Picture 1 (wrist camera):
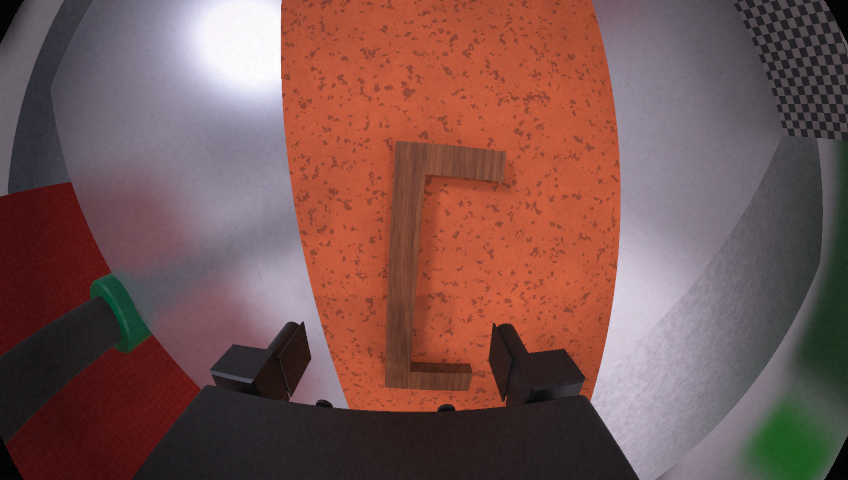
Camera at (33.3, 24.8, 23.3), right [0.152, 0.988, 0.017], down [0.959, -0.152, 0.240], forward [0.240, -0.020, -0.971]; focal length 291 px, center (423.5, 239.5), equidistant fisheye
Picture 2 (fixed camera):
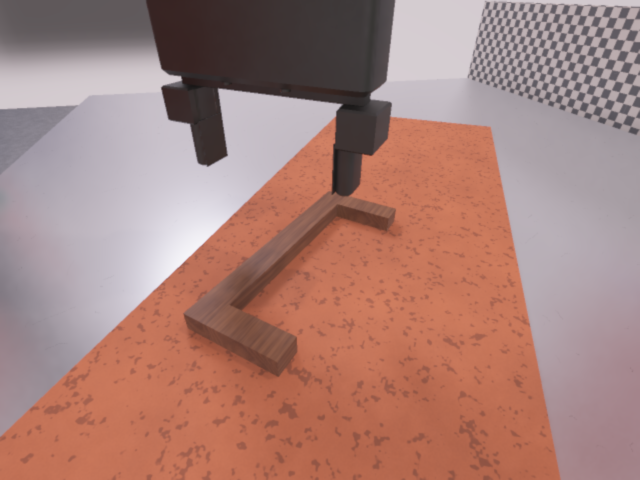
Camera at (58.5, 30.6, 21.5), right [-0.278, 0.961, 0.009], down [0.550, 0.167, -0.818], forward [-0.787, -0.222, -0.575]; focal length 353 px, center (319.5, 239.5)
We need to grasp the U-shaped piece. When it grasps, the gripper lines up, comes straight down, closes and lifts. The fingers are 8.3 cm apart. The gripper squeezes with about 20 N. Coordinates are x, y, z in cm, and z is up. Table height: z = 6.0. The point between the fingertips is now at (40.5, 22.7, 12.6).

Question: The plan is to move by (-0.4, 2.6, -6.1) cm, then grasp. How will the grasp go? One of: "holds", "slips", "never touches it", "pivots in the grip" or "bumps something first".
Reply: holds

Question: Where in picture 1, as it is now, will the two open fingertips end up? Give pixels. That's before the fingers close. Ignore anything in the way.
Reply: (377, 277) and (508, 276)

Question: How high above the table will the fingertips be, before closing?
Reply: 0.5 cm
